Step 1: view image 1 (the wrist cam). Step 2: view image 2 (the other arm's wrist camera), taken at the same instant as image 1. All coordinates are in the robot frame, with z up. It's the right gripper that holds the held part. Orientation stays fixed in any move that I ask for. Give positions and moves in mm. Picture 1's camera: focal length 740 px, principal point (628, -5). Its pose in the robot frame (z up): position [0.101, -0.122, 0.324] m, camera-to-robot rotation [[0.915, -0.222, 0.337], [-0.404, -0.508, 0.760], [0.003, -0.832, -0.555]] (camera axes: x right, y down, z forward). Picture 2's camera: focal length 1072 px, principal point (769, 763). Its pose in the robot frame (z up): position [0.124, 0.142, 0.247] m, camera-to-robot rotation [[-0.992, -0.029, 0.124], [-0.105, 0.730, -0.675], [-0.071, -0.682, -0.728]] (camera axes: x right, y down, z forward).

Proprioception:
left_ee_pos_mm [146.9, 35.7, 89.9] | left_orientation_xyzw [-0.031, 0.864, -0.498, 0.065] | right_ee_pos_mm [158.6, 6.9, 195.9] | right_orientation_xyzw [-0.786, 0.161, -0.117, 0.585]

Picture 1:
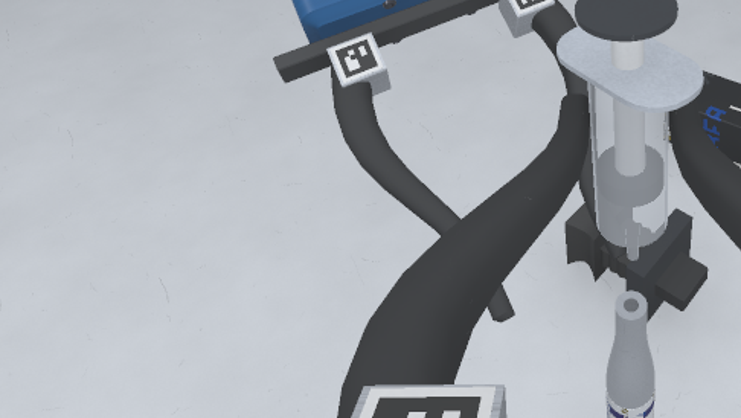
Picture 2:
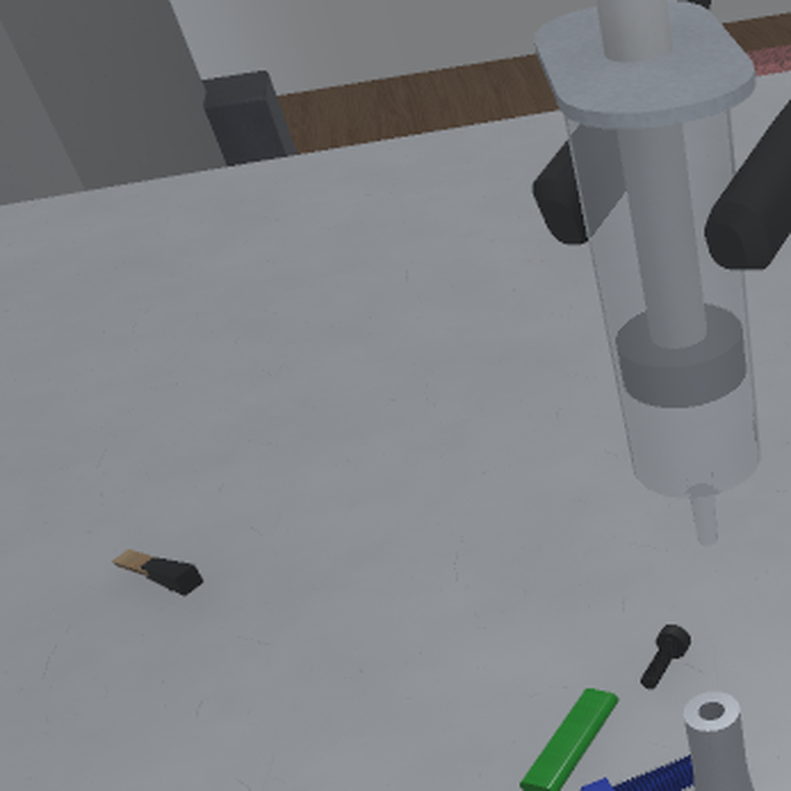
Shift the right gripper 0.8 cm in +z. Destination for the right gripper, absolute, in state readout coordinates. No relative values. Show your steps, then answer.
Now at [158.6, 6.9, 195.9]
Move by [0.0, 0.0, 8.0]
x: 158.6 + 0.0 = 158.6
y: 6.9 + 0.0 = 6.9
z: 195.9 + 8.0 = 203.9
Answer: [158.6, 6.9, 203.9]

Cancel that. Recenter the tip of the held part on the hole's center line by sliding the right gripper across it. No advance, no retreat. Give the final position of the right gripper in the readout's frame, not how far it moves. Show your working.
Now at [158.6, 6.9, 195.9]
Move by [2.3, 6.0, 0.0]
x: 158.6 + 2.3 = 160.9
y: 6.9 + 6.0 = 12.9
z: 195.9 + 0.0 = 195.9
Answer: [160.9, 12.9, 195.9]

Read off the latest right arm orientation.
[-0.786, 0.161, -0.117, 0.585]
